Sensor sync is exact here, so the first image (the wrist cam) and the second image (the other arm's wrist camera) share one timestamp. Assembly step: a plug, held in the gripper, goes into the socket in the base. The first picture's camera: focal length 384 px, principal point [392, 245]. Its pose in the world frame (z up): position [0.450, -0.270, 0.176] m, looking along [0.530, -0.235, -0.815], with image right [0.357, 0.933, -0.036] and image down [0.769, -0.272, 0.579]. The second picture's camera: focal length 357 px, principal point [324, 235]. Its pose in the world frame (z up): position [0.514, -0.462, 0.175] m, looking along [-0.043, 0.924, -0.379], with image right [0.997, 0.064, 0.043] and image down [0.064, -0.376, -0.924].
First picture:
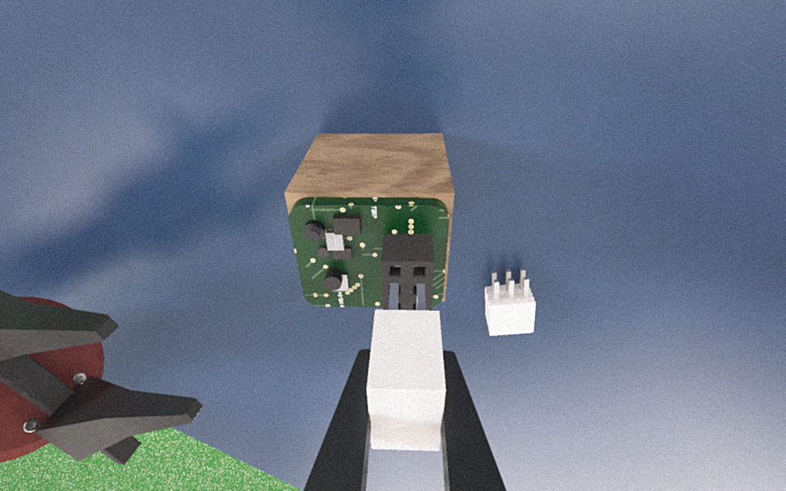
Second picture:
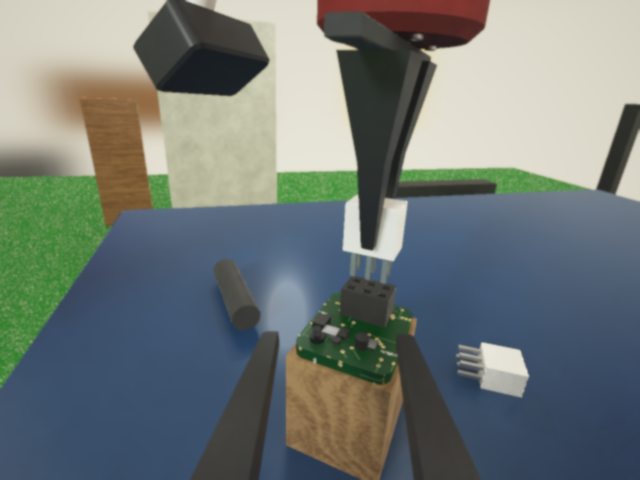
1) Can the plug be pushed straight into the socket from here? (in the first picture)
Yes. It's lined up and straight, so guide it straight in.
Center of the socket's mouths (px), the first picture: [407, 290]
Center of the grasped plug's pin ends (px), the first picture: [407, 305]
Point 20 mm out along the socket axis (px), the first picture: [406, 337]
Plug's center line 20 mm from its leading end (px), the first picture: [406, 356]
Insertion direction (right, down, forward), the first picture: [0.04, -0.58, 0.81]
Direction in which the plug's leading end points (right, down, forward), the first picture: [0.04, -0.57, 0.82]
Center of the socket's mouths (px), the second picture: [369, 287]
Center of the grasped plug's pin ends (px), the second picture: [370, 275]
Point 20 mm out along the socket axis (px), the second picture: [372, 252]
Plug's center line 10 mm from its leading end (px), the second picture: [371, 257]
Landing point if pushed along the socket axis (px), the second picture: [368, 287]
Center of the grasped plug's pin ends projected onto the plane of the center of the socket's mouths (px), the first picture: [407, 290]
